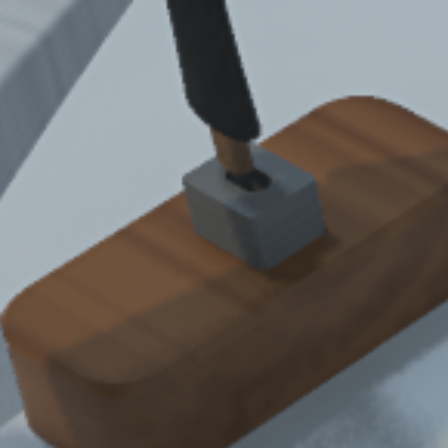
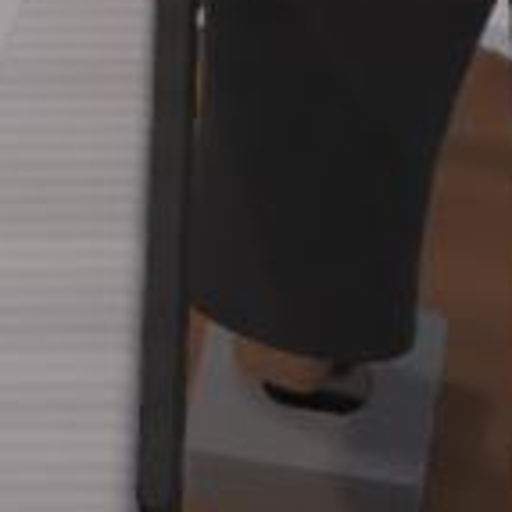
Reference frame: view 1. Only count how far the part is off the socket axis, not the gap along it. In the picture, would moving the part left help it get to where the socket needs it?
No
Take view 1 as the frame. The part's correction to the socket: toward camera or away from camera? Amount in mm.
Toward camera, 1.6 mm.
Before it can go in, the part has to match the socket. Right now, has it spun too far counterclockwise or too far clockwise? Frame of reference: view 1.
clockwise
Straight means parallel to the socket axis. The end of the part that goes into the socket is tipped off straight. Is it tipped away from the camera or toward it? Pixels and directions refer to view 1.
away
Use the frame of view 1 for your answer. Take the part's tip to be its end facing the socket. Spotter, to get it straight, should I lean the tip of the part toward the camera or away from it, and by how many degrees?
Toward the camera, 5°
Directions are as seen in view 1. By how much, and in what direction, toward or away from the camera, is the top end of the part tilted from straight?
5° toward the camera
